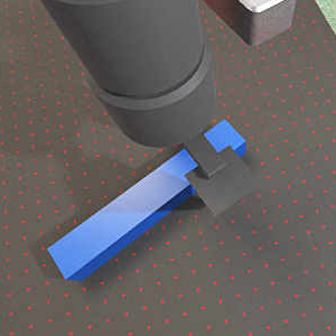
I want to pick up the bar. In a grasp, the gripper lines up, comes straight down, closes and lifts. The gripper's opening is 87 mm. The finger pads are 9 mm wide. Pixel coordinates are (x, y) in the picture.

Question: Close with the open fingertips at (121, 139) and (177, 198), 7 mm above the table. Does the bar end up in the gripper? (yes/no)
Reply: no
